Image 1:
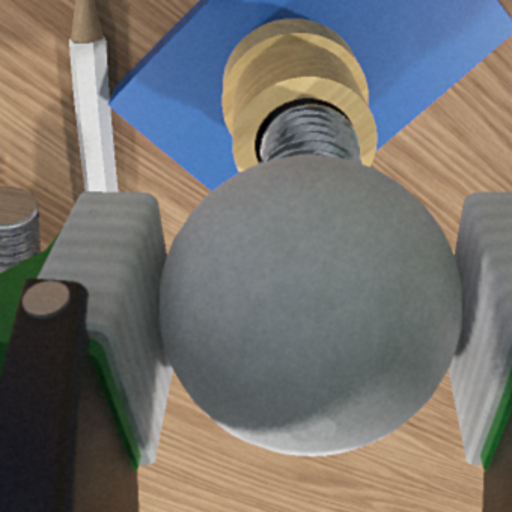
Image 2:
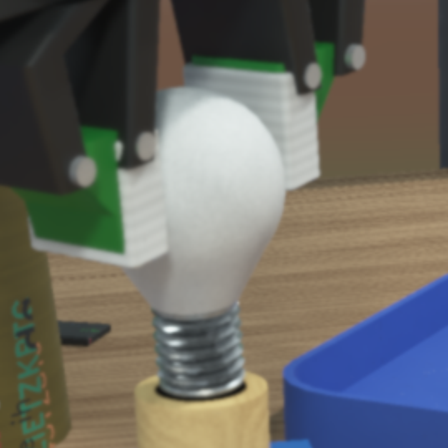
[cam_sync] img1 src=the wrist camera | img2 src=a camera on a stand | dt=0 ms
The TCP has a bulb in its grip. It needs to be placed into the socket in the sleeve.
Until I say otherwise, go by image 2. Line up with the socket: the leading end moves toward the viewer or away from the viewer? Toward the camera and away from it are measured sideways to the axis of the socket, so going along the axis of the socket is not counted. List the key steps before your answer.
Image 2: leading end at [201, 380], socket at [200, 387]
Image 1: leading end at [310, 145], socket at [305, 145]
Let g be the gap along the axis, d the offset away from image 2's camera, and s the offset to the right in image 2
s ≈ 0.2 mm
In image 2 it looks 1.3 mm out along the axis: 0.95 g + 0.3 d = 1.3
In image 1 it looks 0.8 mm across the axis (right is positive): 0.88 d + 0.47 s = 0.8
Solving: g = 1.1 mm, d = 0.8 mm
Answer: toward

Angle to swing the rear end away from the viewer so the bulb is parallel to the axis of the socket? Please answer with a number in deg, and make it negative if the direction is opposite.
7
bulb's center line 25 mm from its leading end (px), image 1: [310, 236]
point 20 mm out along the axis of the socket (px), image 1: [320, 208]
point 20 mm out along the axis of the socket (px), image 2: [196, 285]
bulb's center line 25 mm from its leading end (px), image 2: [190, 257]
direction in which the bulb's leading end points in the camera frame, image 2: [0.09, 0.92, 0.38]
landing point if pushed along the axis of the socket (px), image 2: [202, 386]
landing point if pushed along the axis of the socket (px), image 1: [310, 143]

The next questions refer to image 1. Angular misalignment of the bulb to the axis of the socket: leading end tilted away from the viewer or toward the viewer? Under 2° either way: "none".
none

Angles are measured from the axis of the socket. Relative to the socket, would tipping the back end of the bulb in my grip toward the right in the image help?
Yes
